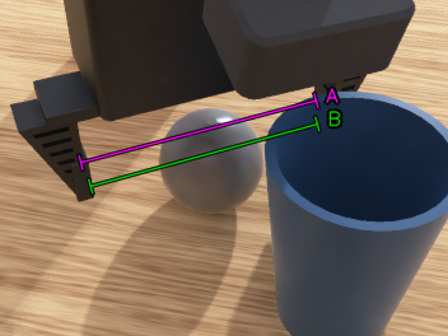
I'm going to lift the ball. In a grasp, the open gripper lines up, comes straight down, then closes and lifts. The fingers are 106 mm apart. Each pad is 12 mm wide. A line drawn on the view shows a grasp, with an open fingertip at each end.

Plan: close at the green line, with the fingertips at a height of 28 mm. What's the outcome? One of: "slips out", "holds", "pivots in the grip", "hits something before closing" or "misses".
holds
